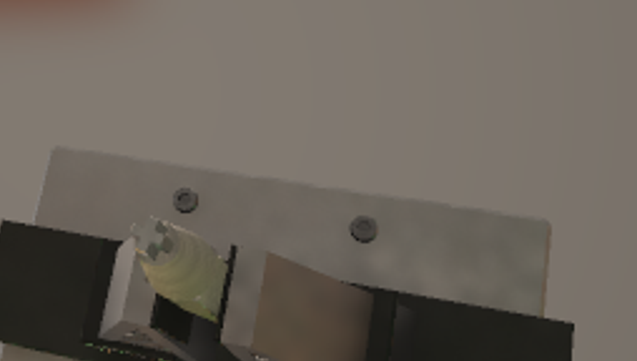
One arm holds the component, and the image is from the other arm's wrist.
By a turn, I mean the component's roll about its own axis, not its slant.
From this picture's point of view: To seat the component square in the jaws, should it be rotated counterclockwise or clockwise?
Counterclockwise

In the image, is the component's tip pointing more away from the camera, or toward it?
Toward
